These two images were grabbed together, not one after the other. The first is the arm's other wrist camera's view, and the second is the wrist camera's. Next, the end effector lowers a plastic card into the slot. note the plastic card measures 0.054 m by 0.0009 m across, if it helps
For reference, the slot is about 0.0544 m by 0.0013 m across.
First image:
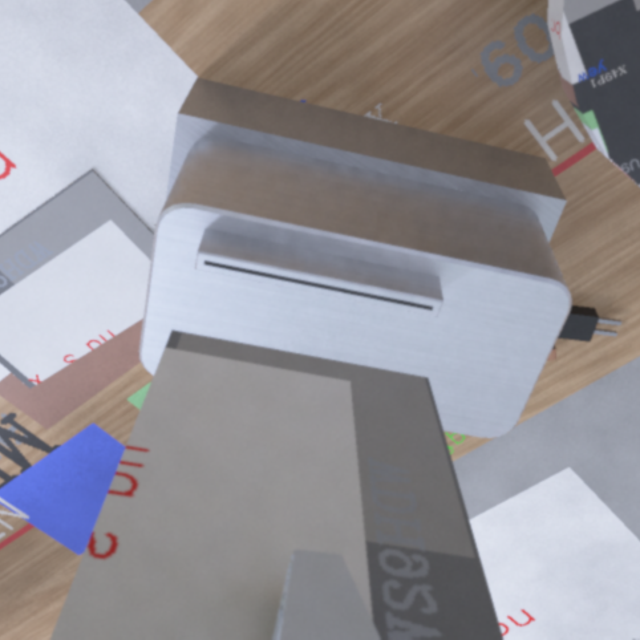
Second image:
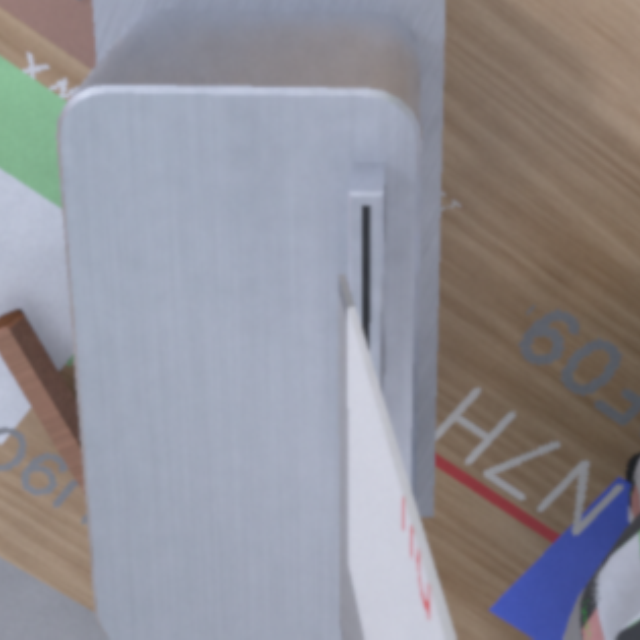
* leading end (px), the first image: (302, 355)
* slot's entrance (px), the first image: (320, 286)
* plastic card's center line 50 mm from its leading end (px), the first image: (298, 513)
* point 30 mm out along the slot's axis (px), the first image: (314, 369)
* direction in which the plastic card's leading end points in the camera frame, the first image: [-0.06, -0.32, 0.94]
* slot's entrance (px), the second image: (365, 370)
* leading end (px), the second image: (342, 457)
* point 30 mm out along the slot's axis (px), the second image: (356, 506)
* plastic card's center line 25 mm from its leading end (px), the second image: (375, 600)
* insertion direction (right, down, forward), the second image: [0.00, -0.30, 0.95]
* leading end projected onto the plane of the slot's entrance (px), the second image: (351, 356)
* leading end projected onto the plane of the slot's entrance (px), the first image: (308, 291)
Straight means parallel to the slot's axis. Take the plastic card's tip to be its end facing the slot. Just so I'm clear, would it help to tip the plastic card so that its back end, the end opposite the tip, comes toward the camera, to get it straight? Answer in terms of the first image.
No
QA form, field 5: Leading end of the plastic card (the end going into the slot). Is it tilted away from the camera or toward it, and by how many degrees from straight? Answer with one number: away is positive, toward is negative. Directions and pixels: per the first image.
12°
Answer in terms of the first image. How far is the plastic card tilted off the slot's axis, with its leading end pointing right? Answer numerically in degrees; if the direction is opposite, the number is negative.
-2
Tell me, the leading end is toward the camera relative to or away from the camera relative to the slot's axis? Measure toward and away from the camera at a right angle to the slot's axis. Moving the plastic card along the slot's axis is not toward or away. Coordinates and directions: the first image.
away
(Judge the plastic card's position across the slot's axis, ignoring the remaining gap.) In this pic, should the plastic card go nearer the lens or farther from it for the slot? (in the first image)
Nearer
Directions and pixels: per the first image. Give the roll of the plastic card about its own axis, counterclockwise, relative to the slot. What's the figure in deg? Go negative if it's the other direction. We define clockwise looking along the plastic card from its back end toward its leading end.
0
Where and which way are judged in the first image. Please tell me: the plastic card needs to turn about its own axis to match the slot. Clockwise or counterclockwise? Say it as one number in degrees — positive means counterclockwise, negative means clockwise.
0
